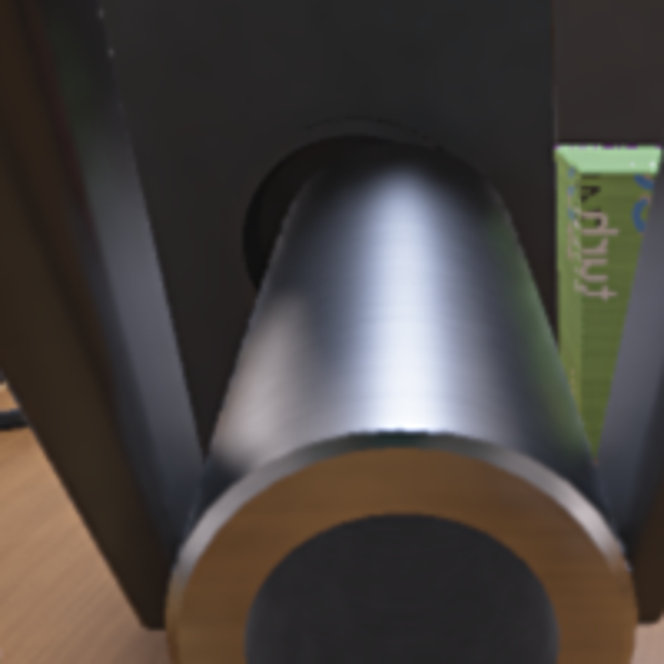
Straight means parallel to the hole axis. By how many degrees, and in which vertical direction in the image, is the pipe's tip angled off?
5° up
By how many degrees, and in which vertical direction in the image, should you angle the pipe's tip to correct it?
5° down
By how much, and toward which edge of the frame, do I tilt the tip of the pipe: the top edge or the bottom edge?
5° toward the bottom edge
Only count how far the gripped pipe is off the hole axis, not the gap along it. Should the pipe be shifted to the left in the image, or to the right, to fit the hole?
It should be shifted to the left.
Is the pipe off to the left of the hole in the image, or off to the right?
It's off to the right.
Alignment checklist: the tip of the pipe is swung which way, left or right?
left
